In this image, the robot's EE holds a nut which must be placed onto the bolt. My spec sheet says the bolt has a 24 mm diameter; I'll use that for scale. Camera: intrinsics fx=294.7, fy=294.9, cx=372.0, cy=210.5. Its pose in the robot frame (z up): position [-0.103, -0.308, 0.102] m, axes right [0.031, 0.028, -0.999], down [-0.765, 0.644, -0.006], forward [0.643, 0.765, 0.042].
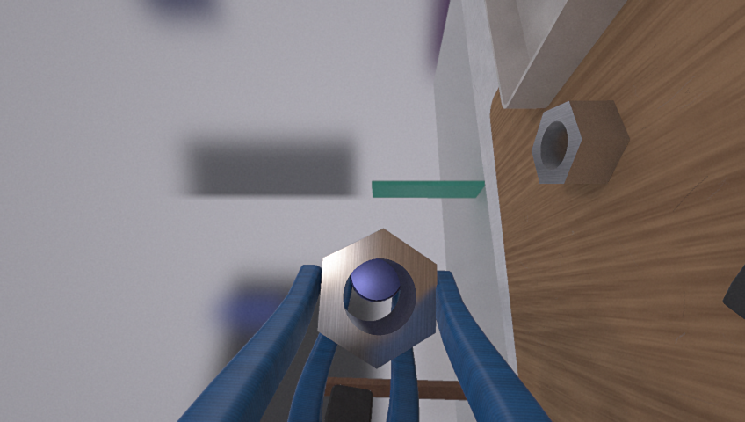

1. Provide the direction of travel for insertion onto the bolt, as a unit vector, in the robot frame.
[0.44, 0.89, 0.08]
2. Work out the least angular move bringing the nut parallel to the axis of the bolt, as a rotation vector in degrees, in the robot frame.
[-7, 3, 5]
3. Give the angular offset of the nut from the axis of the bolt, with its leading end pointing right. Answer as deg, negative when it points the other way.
-7
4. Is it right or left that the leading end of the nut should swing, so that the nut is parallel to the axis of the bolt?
right
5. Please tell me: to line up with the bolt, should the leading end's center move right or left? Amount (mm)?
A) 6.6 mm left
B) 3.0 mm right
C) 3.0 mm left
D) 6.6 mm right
B
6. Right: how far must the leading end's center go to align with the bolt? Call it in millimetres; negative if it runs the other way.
3.0
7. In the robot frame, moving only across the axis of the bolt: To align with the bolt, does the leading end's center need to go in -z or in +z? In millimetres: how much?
-z, 2.9 mm
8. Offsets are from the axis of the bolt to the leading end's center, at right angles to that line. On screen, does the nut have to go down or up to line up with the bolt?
Up
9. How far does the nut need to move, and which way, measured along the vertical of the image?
6.3 mm toward the top
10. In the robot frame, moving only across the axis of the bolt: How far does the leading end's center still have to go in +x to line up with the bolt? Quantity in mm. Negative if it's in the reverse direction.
5.8
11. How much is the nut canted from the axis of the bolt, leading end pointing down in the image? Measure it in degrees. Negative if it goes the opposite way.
-6
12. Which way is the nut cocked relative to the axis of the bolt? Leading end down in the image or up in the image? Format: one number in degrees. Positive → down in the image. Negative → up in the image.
-6
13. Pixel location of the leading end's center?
(370, 288)
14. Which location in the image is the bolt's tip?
(377, 273)
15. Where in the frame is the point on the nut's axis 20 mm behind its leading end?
(380, 295)
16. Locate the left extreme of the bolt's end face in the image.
(351, 273)
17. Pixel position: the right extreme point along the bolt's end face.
(402, 273)
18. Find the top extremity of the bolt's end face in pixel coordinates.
(376, 247)
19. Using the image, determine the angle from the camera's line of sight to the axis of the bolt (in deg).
4°
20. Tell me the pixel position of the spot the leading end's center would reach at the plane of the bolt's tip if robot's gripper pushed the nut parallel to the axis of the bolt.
(369, 288)
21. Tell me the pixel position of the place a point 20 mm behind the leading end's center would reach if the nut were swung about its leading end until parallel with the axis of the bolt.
(372, 289)
